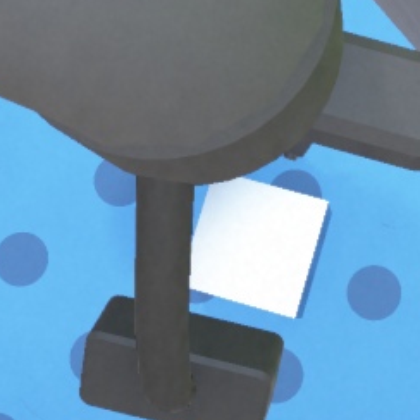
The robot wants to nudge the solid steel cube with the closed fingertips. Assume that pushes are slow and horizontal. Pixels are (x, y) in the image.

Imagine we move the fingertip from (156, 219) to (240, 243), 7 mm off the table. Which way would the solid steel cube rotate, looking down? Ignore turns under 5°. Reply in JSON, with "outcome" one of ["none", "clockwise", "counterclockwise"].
{"outcome": "none"}
